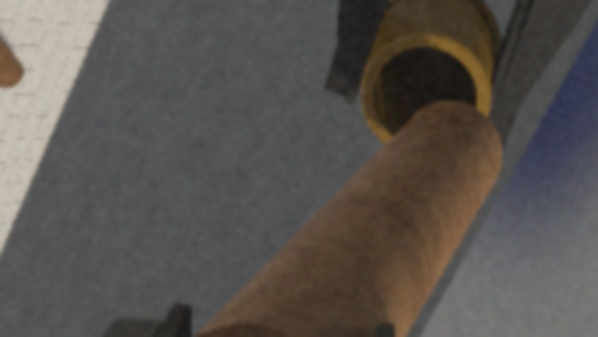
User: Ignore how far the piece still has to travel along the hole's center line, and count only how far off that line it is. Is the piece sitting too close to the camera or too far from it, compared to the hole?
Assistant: Too far

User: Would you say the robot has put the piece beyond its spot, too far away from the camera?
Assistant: Yes

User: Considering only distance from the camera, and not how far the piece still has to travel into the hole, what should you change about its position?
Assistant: Move it closer to the camera

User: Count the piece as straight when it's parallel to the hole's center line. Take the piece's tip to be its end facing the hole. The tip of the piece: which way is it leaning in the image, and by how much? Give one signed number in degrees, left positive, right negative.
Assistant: -8°

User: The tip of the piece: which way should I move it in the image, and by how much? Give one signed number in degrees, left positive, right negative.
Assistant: 8°

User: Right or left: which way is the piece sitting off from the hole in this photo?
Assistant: right

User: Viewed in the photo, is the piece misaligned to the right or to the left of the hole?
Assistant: Right

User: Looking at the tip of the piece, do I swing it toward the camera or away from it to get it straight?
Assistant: Toward

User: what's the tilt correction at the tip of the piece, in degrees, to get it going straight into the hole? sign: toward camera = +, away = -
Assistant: +6°
